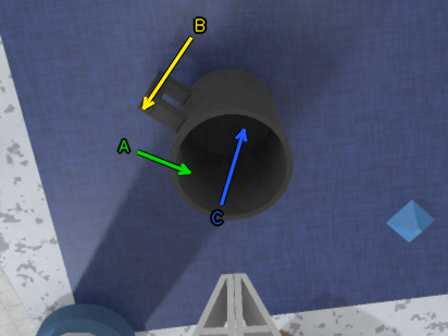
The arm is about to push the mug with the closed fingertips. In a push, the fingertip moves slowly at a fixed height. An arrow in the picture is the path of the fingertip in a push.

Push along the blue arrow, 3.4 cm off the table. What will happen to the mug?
It slides, and turns counterclockwise by about 25° (seen from above).

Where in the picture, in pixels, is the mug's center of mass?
[222, 128]

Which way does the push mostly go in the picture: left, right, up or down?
up

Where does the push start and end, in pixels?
From [221, 203] to [243, 130]
